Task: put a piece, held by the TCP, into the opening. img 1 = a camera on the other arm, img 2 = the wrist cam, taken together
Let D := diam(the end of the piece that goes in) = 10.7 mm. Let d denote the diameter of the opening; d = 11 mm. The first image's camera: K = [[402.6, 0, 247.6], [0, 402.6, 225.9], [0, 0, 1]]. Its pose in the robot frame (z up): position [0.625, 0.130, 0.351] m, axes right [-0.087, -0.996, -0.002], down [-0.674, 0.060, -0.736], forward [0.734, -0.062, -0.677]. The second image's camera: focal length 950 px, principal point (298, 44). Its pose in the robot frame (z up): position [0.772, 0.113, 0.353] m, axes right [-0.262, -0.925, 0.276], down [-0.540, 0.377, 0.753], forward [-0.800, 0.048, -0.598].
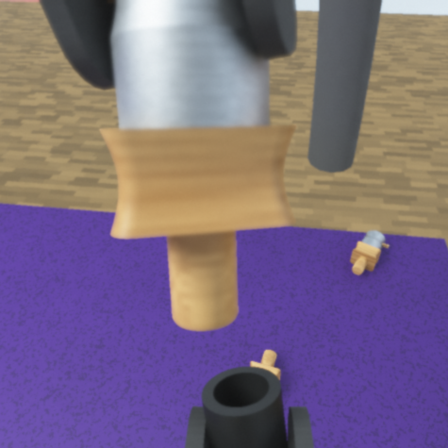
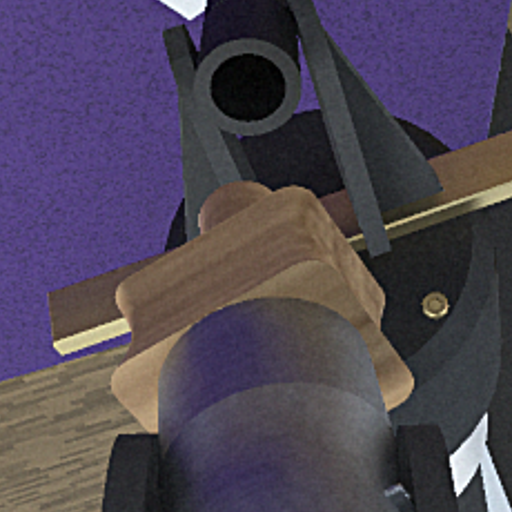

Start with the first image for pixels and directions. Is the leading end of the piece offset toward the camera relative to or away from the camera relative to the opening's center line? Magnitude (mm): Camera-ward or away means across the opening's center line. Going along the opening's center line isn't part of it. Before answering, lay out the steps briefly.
The first image: tip at (205, 315), opening at (241, 388)
The second image: tip at (240, 215), opening at (248, 88)
Let g be the gap along the axis, d the offset away from the first image's camera, and s the offset to the right in the first image
s ≈ -4.3 mm
In the first image it looks 12.0 mm out along the axis: 0.83 g + 0.56 d + 0.02 s = 12.0
In the second image it looks 16.3 mm out along the axis: 0.45 g - 0.79 d - 0.42 s = 16.3
Solving: g = 19.5 mm, d = -7.3 mm
So: Toward, 7.3 mm
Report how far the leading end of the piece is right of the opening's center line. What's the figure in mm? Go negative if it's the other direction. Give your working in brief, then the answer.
Tip at (205, 315), opening at (241, 388)
Gap along the axis ≈ 19.5 mm
Pushed straight in, it lands at (221, 418)
Its miss has a component of 23.4 px left
Scale that way ≈ 5.44 px/mm
Offset = 23.4 / 5.44 = 4.3 mm
So: -4.3
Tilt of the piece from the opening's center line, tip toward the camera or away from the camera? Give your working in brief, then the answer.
If it were straight, the piece would be seen about 66° from end-on
It's seen about 64° from end-on
Its rear end leans 66 - 64 = 2° toward the camera, so its tip points away from the camera
So: Away
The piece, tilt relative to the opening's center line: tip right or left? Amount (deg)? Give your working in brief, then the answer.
Tip at (205, 315)
30 mm back along its center line: (196, 128)
If it were straight, that would be at (176, 130)
The difference has a component of 19.8 px right
At about 6.81 px/mm, that's 19.8 / 6.81 = 2.9 mm
Its rear end leans asin(2.9 / 30) = 6° that way, so its tip points left
So: Left, 6 degrees
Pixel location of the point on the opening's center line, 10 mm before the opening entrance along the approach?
(234, 342)
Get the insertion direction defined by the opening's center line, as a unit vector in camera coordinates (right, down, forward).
[0.12, 0.97, 0.22]
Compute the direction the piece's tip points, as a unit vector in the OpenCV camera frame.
[0.02, 0.97, 0.24]
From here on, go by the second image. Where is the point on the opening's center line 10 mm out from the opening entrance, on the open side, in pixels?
(247, 121)
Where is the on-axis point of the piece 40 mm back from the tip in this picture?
(278, 462)
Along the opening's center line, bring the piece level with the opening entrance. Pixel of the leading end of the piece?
(243, 139)
